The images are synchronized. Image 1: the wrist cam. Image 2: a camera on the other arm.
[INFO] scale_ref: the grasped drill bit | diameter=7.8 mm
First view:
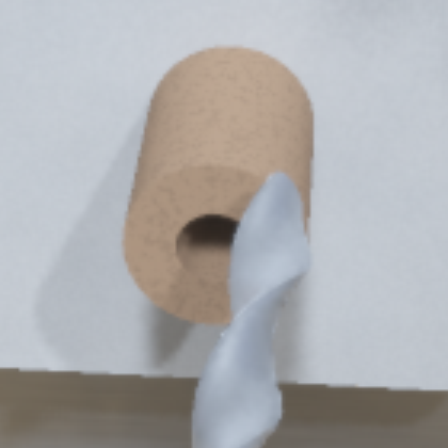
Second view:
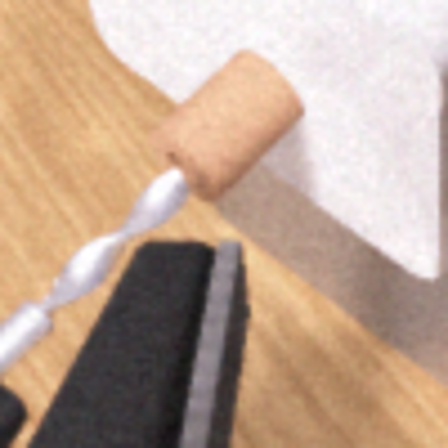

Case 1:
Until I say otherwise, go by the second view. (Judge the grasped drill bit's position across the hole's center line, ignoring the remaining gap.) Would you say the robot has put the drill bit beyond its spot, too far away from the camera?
No

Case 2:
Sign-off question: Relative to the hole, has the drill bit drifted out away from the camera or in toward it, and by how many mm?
In toward the camera, 11 mm

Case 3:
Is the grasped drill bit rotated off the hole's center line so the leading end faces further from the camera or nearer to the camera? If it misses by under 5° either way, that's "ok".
Nearer

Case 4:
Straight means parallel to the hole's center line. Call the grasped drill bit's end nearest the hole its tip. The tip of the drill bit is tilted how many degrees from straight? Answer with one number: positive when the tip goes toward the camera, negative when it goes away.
+10°

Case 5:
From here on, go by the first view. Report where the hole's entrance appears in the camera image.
[214, 248]

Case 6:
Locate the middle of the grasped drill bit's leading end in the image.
[284, 203]

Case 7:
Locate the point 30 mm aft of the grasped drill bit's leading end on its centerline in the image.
[233, 427]

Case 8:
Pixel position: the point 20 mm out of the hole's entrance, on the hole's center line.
[199, 363]

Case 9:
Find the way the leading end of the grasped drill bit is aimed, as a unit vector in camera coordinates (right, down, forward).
[0.19, -0.78, 0.59]

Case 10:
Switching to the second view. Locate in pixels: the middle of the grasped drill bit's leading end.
[182, 181]

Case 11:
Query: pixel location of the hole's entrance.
[182, 167]

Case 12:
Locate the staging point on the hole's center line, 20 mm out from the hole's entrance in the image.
[112, 234]

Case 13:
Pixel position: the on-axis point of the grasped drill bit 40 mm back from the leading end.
[30, 323]

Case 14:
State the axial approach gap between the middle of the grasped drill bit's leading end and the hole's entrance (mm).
5 mm

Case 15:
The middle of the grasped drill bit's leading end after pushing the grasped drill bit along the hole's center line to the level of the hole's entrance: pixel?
[202, 162]

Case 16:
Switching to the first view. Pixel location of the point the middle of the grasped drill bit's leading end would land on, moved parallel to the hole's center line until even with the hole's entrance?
[286, 175]

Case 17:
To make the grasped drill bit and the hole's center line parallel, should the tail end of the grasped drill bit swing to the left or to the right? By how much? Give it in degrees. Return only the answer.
Right, 5°

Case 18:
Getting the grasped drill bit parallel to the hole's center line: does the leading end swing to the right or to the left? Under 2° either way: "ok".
Left
